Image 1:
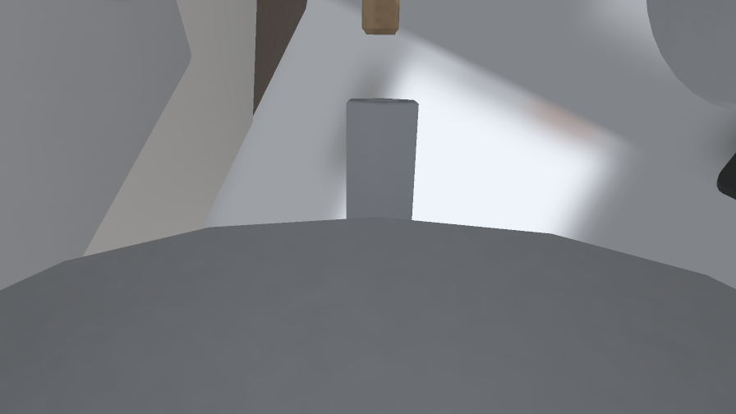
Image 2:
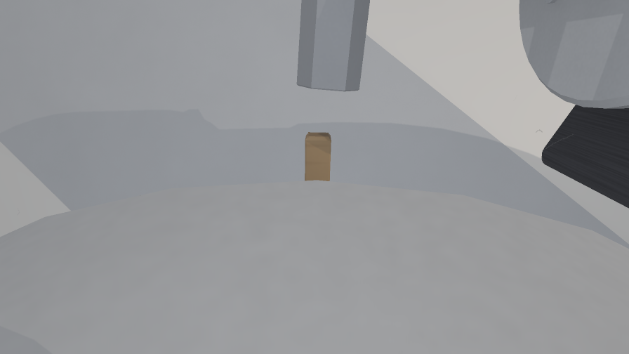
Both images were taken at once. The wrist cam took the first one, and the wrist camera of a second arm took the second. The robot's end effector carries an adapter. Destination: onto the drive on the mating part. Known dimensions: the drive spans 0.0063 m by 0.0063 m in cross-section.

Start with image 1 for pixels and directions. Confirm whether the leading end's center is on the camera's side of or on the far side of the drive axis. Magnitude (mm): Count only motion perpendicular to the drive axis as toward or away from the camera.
2.0 mm to the camera's side

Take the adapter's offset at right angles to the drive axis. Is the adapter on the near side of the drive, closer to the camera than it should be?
Yes

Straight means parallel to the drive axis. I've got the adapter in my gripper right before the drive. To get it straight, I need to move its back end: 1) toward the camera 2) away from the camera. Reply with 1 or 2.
2

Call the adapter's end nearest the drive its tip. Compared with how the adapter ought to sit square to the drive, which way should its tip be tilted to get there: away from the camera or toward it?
Toward it

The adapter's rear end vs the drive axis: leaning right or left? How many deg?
0 degrees

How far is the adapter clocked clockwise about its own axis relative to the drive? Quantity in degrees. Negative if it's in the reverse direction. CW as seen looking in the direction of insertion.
1

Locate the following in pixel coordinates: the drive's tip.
[380, 34]

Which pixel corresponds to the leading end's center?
[382, 100]

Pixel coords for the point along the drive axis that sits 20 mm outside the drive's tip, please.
[378, 143]

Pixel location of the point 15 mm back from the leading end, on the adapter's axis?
[380, 178]

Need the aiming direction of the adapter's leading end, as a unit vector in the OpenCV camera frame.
[0.02, -0.94, -0.33]

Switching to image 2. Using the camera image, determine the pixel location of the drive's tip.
[318, 134]

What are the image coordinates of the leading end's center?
[327, 88]

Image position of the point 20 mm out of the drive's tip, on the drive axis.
[320, 48]

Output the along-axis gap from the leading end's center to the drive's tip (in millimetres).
11.3

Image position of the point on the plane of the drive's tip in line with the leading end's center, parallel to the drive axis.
[326, 135]

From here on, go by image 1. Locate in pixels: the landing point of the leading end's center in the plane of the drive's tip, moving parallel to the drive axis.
[383, 33]
